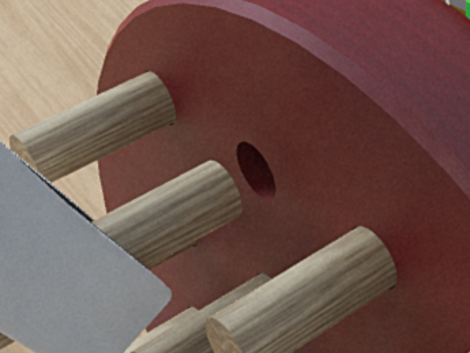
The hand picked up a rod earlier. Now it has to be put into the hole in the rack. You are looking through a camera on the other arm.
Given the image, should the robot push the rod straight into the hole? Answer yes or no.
Yes. It's lined up and straight, so guide it straight in.
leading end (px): (223, 189)
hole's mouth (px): (255, 170)
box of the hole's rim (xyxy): [236, 141, 275, 199]
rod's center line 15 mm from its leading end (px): (150, 228)
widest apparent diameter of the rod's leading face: 63 px
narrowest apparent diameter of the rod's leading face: 25 px
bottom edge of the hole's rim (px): (271, 199)
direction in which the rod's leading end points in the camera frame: [0.75, -0.41, 0.53]
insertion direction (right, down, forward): [0.75, -0.41, 0.52]
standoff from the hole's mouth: 7.1 mm
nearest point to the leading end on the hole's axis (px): (223, 188)
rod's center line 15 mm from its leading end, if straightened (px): (150, 228)
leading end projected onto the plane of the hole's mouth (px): (255, 171)
